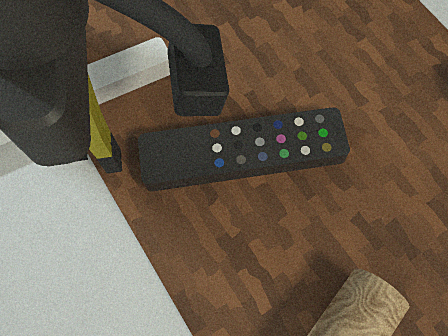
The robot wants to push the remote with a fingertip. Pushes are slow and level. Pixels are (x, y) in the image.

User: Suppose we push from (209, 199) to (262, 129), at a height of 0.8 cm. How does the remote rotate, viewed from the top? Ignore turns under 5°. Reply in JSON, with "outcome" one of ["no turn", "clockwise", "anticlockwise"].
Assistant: {"outcome": "no turn"}
